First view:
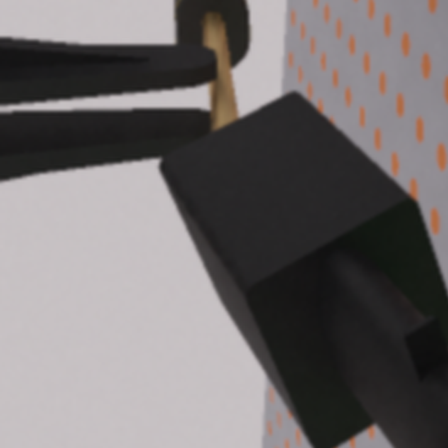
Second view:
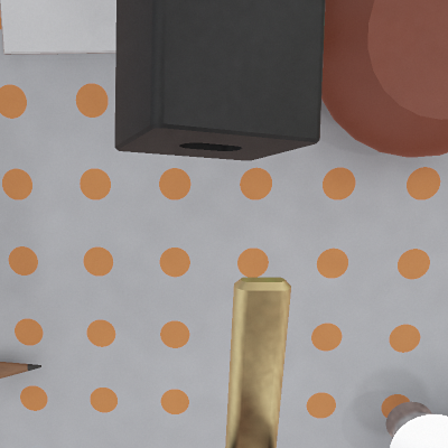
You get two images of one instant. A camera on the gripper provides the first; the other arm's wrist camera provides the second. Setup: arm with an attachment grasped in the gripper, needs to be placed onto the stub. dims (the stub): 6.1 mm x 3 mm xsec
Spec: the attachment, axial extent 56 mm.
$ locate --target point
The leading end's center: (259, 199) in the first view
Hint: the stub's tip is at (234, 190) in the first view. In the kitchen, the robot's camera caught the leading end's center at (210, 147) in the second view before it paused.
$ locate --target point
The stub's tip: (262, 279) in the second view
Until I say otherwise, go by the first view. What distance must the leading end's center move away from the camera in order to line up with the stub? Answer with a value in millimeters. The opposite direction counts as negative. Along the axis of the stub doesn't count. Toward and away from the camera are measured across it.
6
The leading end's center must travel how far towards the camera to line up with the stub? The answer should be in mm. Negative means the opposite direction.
-6
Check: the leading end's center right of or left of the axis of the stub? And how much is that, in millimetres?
2 mm right
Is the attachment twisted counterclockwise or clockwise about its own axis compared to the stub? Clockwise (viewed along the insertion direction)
counterclockwise
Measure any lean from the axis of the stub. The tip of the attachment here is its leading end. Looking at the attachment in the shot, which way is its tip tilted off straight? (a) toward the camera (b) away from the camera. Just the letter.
a
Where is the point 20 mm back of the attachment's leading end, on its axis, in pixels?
(356, 319)
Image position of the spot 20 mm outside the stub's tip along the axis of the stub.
(248, 297)
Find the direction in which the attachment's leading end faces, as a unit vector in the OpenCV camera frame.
[-0.43, -0.32, 0.84]
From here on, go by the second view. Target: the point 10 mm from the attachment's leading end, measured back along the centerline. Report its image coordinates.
(213, 45)
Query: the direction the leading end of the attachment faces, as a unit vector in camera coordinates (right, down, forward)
[-0.02, 1.00, 0.07]
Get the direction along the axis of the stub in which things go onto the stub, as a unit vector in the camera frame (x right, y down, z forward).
[0.00, 0.94, 0.34]
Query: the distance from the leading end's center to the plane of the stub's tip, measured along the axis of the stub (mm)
14
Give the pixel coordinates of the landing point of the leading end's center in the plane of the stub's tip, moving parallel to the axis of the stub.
(206, 274)
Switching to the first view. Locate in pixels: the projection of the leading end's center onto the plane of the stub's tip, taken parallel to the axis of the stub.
(248, 136)
